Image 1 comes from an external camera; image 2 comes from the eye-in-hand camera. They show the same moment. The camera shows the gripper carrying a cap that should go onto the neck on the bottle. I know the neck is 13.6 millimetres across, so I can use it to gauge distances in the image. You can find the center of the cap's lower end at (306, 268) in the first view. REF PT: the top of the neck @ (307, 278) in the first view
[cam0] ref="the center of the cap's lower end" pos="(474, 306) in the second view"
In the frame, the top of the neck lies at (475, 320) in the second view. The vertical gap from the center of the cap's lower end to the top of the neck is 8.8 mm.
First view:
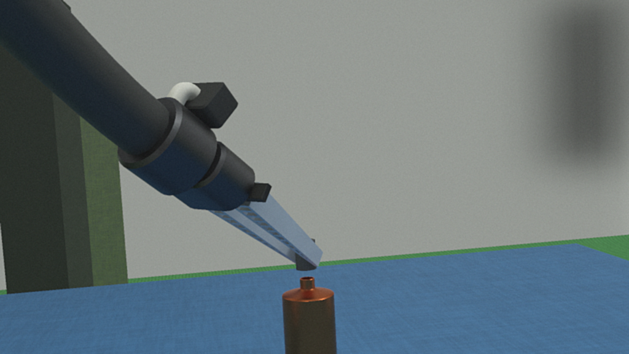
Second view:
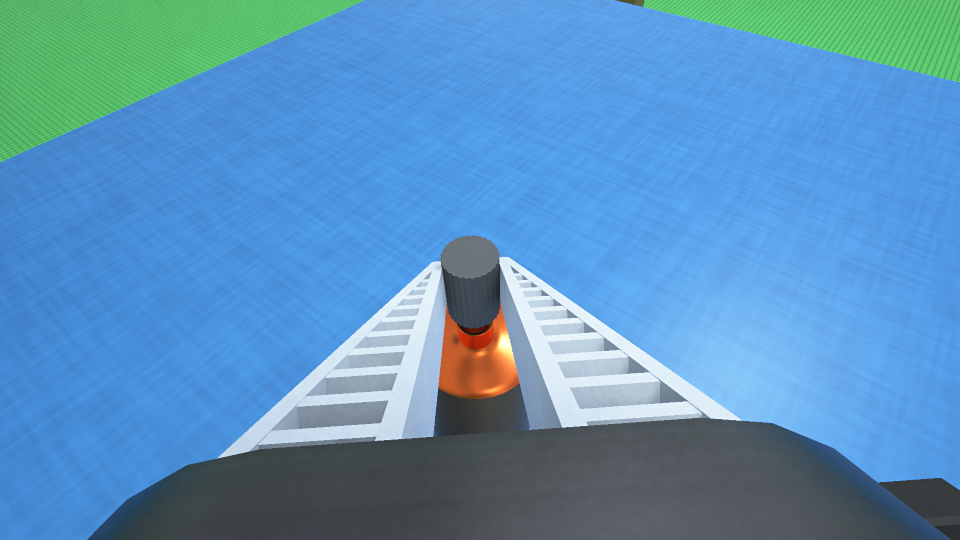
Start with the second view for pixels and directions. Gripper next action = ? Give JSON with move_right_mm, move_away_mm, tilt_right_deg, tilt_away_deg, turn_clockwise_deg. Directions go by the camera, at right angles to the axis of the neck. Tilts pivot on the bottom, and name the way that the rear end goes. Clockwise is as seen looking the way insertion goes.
{"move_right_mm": 0.0, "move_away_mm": 0.3, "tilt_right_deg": 0, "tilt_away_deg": 0, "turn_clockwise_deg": 0}
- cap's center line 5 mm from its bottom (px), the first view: (306, 263)
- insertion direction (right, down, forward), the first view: [0.05, 0.99, 0.10]
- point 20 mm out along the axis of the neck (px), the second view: (472, 285)
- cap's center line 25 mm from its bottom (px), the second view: (470, 258)
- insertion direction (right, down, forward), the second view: [0.03, 0.66, 0.75]
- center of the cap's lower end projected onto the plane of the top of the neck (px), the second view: (475, 321)
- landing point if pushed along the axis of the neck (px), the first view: (306, 278)
